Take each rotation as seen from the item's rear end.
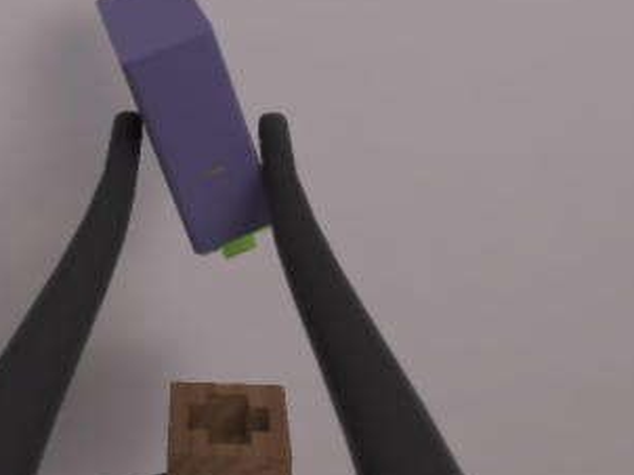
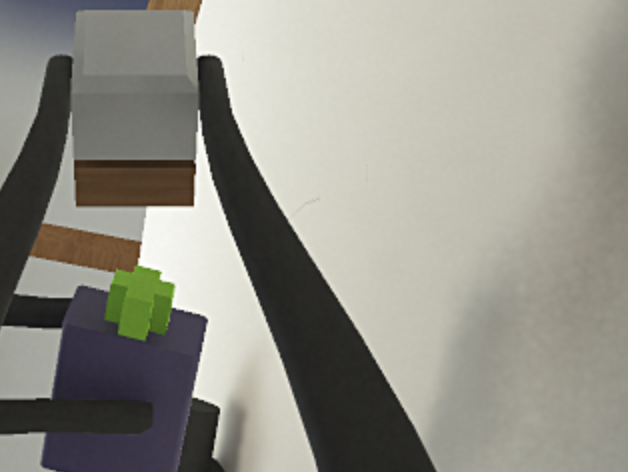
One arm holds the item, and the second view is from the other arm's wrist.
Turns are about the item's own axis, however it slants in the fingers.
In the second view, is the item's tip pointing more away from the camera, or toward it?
Toward

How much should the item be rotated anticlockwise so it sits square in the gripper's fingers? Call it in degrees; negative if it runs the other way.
-14
